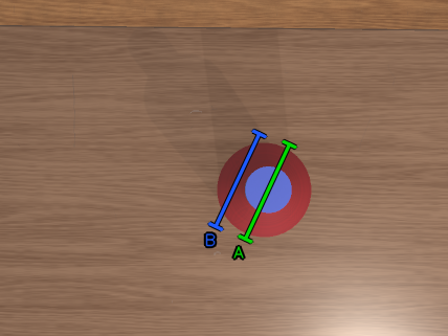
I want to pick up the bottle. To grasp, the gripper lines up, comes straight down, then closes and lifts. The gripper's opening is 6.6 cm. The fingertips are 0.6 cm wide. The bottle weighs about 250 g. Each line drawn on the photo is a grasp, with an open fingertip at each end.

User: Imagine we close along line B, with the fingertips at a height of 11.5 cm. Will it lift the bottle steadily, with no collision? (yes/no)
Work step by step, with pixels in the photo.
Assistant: Open fingertips: (215, 226) and (259, 133)
Way in: clear.
Between the pads: nothing. They close 0.3 cm to the side of it.
Answer: no
